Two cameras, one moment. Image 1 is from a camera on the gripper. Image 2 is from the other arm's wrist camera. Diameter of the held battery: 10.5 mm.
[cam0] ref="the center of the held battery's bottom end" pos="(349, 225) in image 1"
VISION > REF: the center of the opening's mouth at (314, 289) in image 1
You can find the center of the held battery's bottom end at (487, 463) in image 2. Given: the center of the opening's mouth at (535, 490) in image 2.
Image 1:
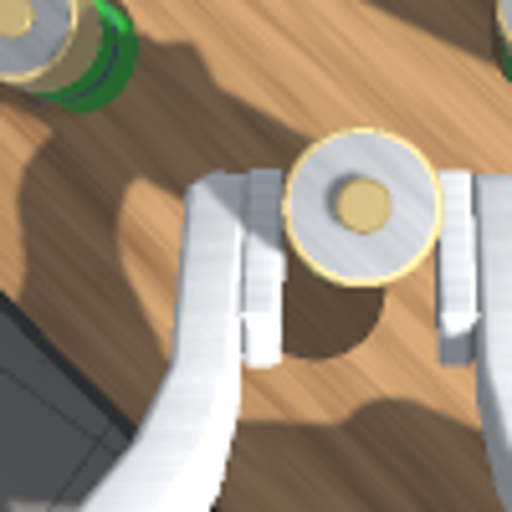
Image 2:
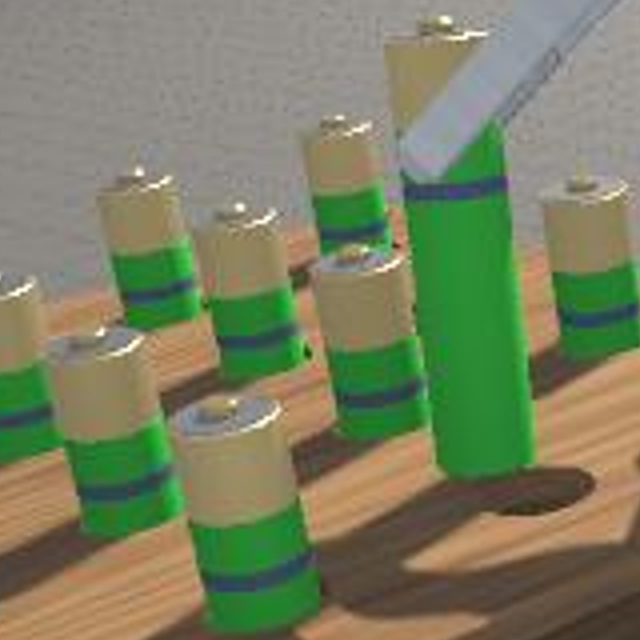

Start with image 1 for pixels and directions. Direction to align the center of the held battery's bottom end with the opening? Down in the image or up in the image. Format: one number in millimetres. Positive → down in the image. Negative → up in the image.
5.6

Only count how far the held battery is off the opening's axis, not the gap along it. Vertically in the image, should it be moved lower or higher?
Lower
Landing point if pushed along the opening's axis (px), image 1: (351, 226)
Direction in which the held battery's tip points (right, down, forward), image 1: [-0.03, 0.12, 0.99]

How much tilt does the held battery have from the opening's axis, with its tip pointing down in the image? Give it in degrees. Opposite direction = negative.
-1
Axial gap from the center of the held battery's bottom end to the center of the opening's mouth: 1.8 mm
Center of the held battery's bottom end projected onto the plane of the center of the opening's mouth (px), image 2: (490, 479)

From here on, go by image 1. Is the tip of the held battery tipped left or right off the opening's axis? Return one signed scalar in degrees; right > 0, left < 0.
-7

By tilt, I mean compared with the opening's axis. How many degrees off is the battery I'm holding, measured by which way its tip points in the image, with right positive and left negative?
-7°

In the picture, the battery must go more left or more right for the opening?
More left
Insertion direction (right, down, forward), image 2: [0.12, 0.90, 0.42]

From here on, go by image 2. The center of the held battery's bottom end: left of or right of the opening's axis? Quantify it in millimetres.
4.5 mm left

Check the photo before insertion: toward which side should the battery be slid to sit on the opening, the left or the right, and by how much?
The right, 4.5 mm

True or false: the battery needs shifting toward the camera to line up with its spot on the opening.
True
